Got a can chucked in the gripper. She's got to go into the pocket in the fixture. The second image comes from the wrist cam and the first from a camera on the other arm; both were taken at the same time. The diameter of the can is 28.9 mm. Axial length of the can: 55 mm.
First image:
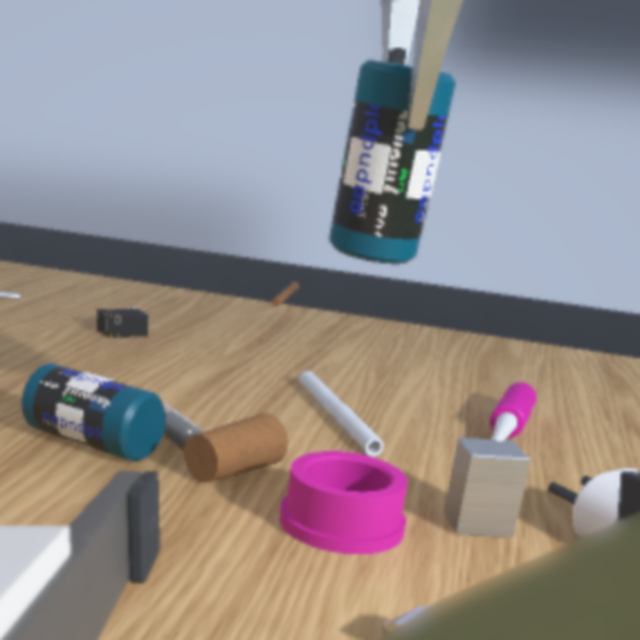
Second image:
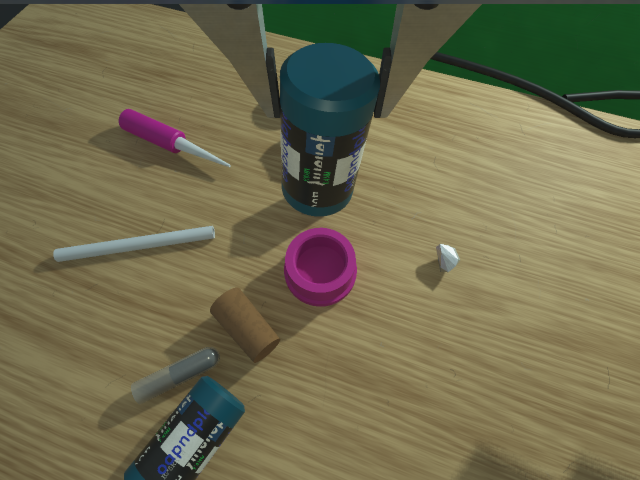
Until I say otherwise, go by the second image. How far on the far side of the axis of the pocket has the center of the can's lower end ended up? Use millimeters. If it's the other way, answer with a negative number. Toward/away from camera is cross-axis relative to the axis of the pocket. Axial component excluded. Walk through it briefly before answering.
The second image: lower end at x=317, y=189, pocket at x=320, y=258
The first image: lower end at x=371, y=253, pocket at x=348, y=472
Let g be the gap along the axis, d the offset away from the second image's camera, and s the offset to the right in the second image
s ≈ -1.5 mm
In the second image it looks 28.3 mm out along the axis: 0.4 g + 0.92 d + 0.01 s = 28.3
In the first image it looks 71.2 mm out along the axis: 0.93 g + 0.09 d - 0.36 s = 71.2
Solving: g = 76.2 mm, d = -2.4 mm
So: -2.4
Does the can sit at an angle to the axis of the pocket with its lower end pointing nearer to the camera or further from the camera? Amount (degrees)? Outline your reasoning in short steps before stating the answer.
Lower end at x=317, y=189
50 mm back along its center line: x=329, y=86
If it were straight, that would be at x=315, y=91
The difference has a component of 5.8 px further from the camera
At about 2.46 px/mm, that's 5.8 / 2.46 = 2.4 mm
Its back end leans asin(2.4 / 50) = 3° that way, so its lower end points nearer to the camera
So: 3 deg nearer
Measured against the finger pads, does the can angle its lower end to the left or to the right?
Left
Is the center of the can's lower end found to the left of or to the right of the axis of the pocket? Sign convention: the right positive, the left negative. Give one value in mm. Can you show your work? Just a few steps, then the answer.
Lower end at x=317, y=189, pocket at x=320, y=258
Gap along the axis ≈ 76.4 mm
Pushed straight in, it lands at x=318, y=263
Its miss has a component of 2.5 px to the left
Scale that way ≈ 1.7 px/mm
Offset = 2.5 / 1.7 = 1.5 mm
So: -1.5
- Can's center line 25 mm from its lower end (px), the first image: x=387, y=173
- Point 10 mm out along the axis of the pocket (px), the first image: x=352, y=446
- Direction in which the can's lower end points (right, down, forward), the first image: [-0.15, 0.88, 0.45]
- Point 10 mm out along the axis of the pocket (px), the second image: x=320, y=251
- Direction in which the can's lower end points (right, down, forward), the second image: [-0.08, 0.49, 0.87]
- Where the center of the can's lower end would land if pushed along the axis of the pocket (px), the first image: x=340, y=470
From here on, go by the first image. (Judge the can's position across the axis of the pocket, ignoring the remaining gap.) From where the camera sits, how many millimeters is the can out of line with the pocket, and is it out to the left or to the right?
3.0 mm, to the left
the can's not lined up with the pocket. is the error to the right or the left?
to the left
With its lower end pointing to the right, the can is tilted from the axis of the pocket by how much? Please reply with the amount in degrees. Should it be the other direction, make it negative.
-4
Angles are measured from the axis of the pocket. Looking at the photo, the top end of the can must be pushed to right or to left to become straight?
left
